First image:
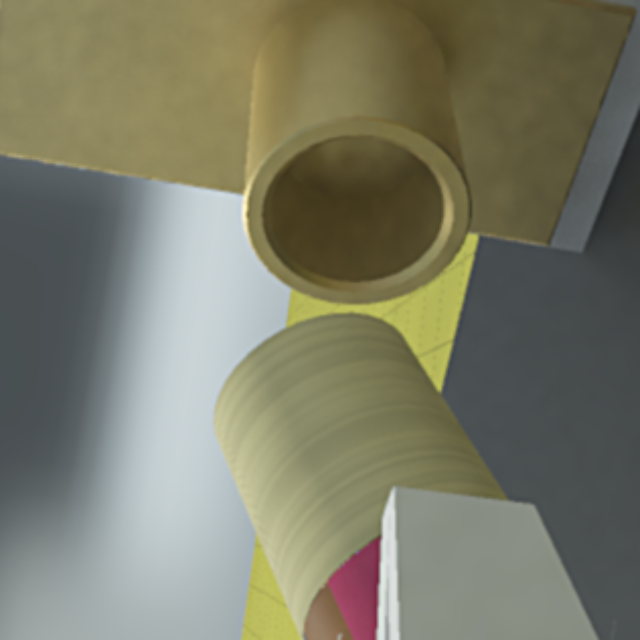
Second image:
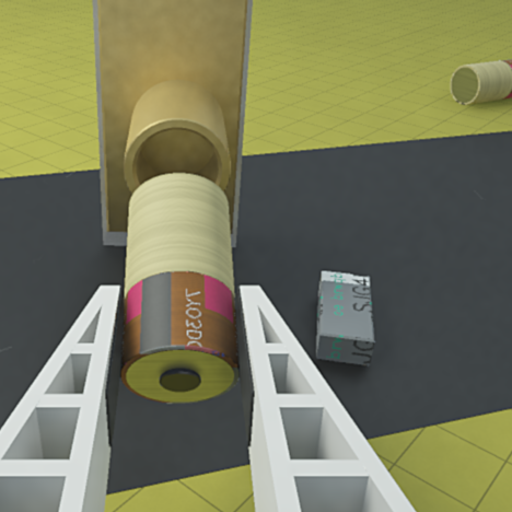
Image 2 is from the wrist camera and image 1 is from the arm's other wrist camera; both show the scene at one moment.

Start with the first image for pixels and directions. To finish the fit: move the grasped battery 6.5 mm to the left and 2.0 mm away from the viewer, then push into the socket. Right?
Not yet. That move goes the wrong way. Swing the grasped battery's back end 21 degrees to the left and 4 degrees toward the viewer, pivoting on its tip. Shift the grasped battery 6.5 mm to the right and 2.0 mm away from the viewer. Then guide it straight in.
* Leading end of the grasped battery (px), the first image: (314, 393)
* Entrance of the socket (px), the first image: (357, 216)
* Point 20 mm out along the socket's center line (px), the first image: (361, 299)
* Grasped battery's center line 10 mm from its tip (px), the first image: (344, 451)
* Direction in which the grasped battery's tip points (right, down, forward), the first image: [-0.36, -0.55, 0.76]
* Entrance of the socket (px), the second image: (177, 170)
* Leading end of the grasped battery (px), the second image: (178, 207)
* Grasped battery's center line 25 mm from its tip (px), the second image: (179, 284)
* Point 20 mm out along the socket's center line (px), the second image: (177, 197)
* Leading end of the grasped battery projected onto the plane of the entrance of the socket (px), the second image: (179, 150)
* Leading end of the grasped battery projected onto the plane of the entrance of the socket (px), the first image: (313, 206)
